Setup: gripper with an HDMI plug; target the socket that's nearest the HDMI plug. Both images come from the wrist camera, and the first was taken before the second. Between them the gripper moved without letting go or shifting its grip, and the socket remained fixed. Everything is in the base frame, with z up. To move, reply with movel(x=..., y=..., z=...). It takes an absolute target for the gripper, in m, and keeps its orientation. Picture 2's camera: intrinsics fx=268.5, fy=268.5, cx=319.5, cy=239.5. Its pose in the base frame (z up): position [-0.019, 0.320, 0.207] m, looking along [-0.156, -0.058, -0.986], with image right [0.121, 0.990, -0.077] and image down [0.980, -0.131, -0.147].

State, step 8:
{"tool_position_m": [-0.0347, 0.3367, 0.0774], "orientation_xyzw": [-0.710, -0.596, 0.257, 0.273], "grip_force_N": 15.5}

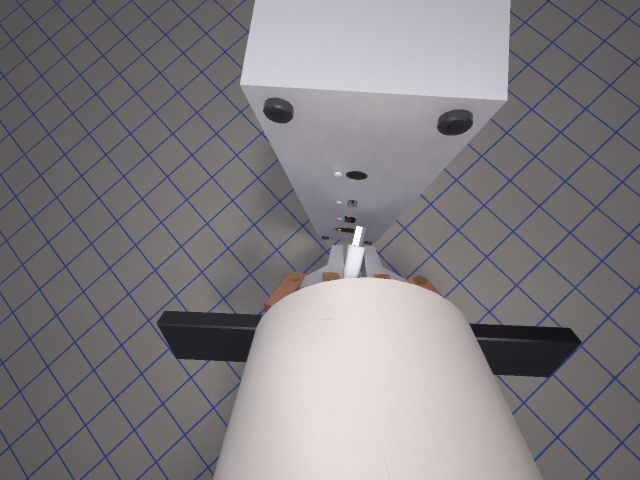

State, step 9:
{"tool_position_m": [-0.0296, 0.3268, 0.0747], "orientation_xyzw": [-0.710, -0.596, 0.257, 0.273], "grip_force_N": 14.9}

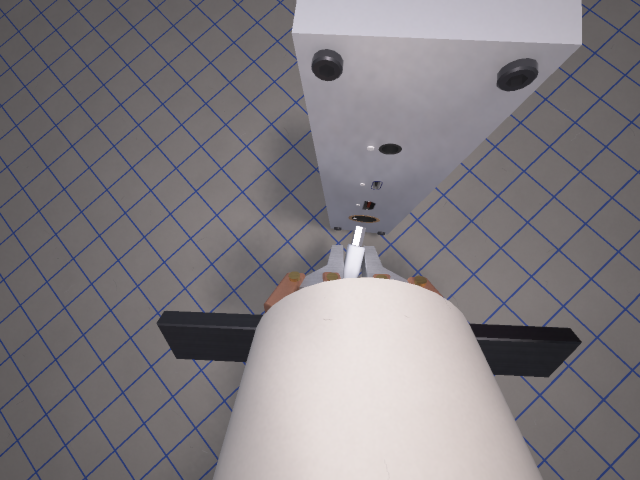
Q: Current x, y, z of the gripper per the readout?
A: [-0.0296, 0.3268, 0.0747]
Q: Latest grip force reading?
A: 14.9 N
